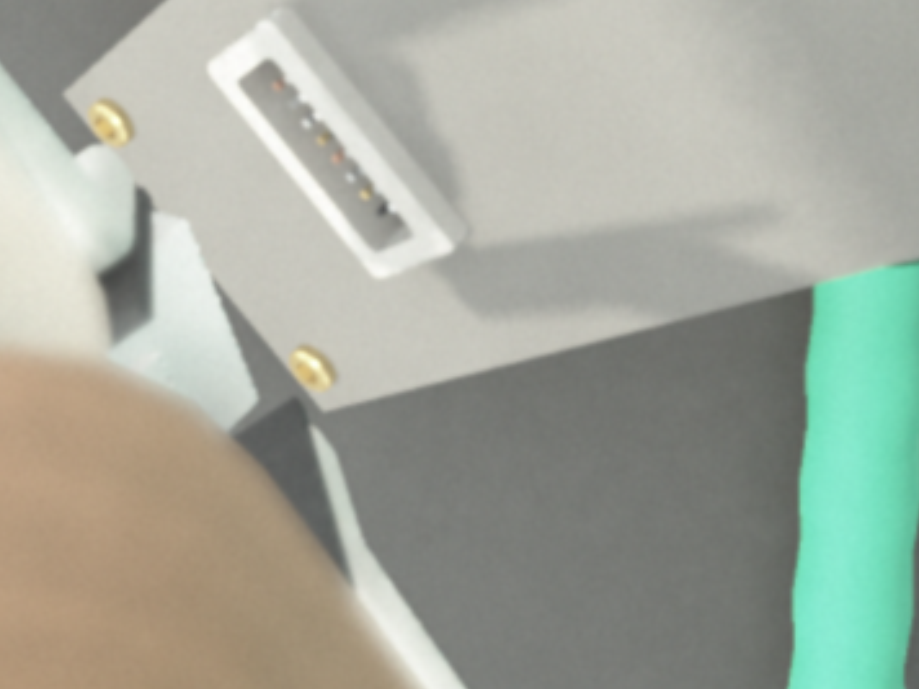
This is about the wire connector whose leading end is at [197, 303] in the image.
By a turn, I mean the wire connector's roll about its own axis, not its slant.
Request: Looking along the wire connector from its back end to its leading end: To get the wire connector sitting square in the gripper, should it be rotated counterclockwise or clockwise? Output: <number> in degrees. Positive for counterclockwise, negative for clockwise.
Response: 24

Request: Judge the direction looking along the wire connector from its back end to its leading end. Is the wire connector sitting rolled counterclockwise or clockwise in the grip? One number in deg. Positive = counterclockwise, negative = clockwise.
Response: -24

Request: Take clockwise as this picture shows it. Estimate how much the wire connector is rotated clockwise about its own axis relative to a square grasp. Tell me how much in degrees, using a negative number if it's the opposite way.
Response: 24
